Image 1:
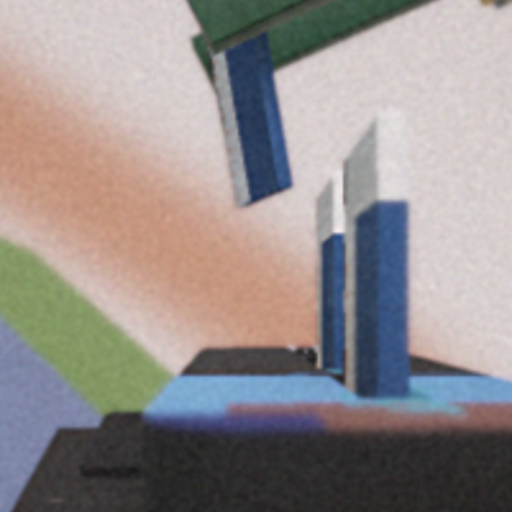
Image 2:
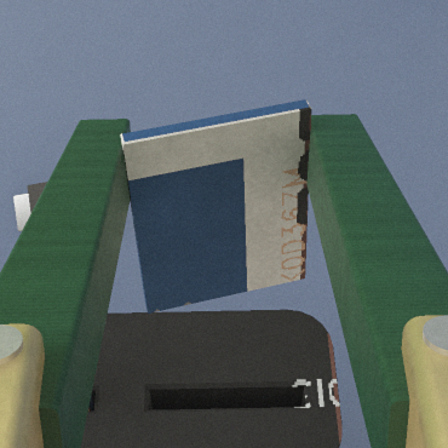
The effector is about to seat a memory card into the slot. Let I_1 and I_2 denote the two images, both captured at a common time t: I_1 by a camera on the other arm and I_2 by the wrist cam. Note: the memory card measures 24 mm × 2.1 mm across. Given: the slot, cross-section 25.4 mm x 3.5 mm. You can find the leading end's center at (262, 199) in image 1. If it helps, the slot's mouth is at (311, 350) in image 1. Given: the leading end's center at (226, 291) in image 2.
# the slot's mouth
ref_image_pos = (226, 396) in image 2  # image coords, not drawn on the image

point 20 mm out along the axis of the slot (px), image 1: (311, 207)
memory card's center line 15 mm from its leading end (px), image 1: (244, 95)
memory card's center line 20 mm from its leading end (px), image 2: (220, 191)
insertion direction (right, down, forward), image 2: [0.01, 0.65, 0.76]
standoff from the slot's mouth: 0.0211 m
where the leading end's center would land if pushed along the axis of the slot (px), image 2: (226, 357)
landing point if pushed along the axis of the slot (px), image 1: (262, 350)

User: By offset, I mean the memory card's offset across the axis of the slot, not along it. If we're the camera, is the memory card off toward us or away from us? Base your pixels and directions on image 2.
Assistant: away from us

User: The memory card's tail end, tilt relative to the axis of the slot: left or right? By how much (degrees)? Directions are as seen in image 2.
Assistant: 1 degree left

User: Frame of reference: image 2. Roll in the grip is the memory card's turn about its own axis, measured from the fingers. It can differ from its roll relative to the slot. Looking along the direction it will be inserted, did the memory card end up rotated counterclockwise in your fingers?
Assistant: Yes

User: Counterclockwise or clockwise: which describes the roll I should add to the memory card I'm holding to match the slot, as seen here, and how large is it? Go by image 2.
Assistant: Clockwise, 14°.

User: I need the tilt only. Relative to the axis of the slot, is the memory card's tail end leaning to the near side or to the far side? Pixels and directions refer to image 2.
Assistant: far side

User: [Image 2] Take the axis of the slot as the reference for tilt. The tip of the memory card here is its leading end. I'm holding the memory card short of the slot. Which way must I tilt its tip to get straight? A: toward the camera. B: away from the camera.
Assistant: B

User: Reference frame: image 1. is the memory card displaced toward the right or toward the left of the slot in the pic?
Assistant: toward the left

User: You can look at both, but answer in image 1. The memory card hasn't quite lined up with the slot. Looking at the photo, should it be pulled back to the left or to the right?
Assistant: It should be pulled back to the right.
